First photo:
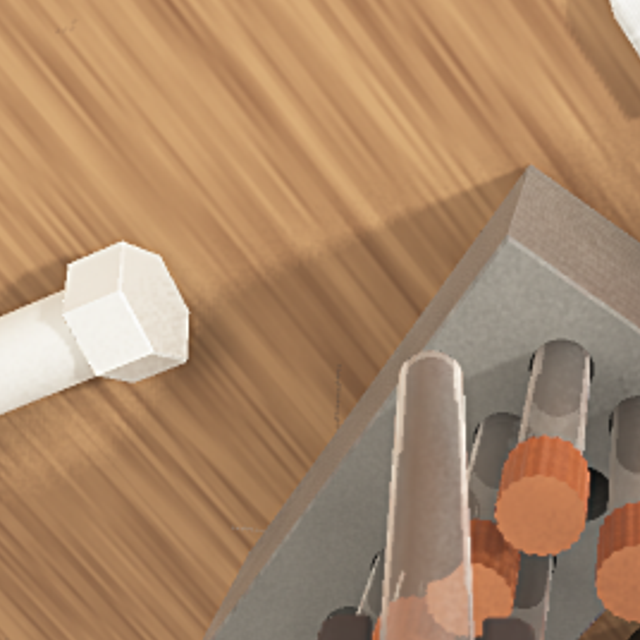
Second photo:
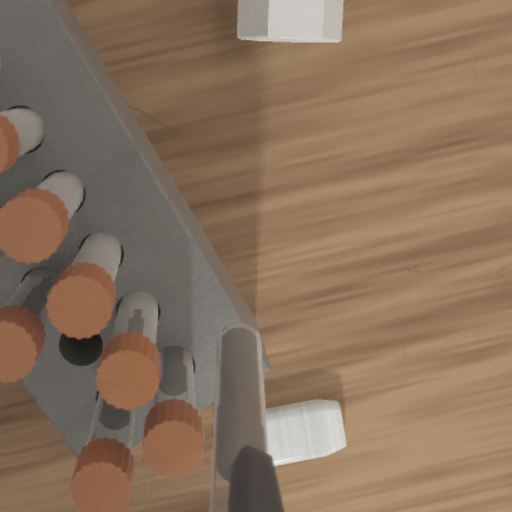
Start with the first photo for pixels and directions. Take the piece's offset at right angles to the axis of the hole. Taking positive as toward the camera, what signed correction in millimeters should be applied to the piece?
-24 mm

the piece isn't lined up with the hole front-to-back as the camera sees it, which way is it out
forward, toward the camera

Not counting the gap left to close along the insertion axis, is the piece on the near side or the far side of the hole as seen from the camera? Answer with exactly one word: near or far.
near

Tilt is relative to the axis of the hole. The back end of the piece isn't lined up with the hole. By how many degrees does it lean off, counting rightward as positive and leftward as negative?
+8°

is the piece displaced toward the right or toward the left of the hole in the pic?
toward the left
